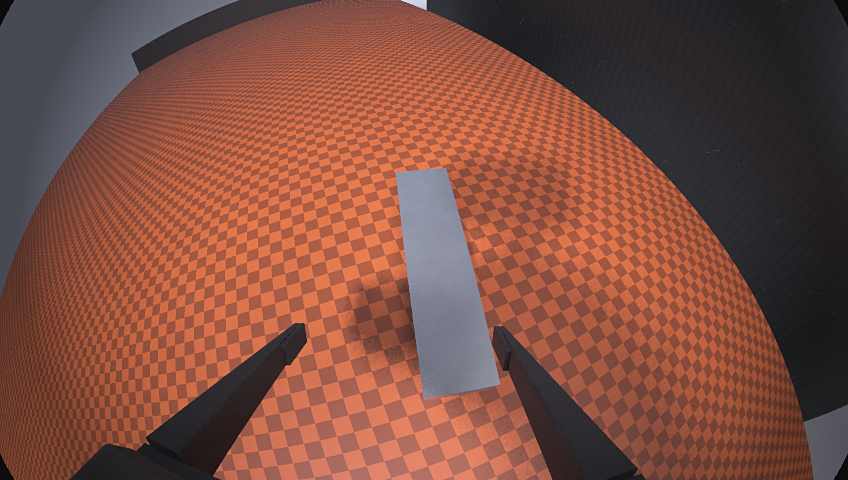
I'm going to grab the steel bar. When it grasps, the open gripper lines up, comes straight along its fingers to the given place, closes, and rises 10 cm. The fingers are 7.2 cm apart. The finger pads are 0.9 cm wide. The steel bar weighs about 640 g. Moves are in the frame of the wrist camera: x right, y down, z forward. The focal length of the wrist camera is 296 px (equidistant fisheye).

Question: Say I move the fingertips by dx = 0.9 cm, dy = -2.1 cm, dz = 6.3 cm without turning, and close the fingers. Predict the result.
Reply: It's held firmly, and lifts cleanly.
